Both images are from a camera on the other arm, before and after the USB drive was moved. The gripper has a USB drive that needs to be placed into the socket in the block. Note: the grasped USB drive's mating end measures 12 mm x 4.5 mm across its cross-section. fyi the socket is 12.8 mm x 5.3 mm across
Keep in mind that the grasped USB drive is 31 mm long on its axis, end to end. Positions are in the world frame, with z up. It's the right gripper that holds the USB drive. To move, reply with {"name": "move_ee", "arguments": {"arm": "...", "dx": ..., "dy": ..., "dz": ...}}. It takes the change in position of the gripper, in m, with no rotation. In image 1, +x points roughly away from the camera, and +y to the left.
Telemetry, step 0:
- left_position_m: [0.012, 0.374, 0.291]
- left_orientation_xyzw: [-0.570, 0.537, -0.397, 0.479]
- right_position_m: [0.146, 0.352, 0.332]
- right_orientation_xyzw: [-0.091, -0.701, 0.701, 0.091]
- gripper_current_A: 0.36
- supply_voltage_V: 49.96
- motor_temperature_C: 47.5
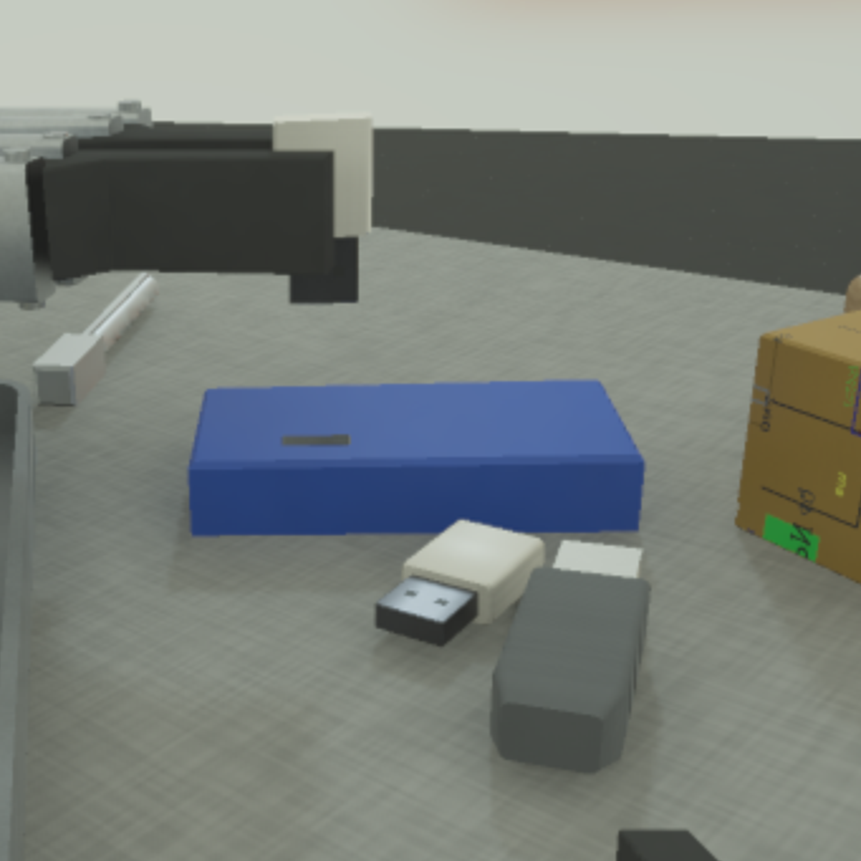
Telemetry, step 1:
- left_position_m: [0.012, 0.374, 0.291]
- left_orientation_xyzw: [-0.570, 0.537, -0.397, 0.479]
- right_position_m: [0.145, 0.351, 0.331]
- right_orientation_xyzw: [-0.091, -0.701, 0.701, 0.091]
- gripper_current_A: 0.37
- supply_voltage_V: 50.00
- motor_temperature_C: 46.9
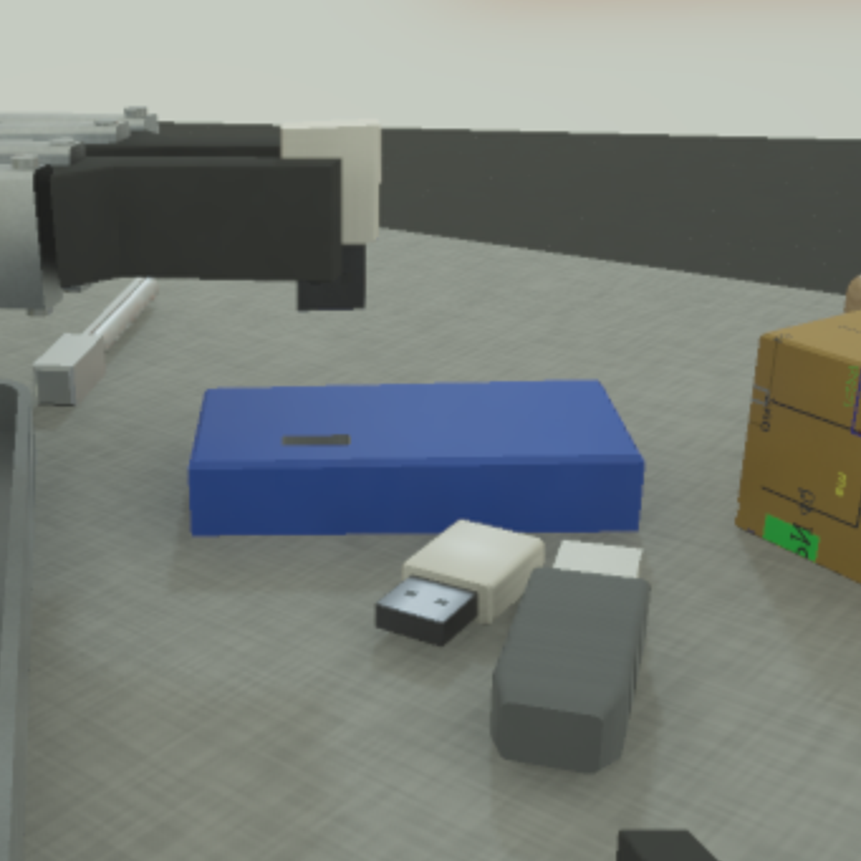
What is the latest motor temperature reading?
46.9 C
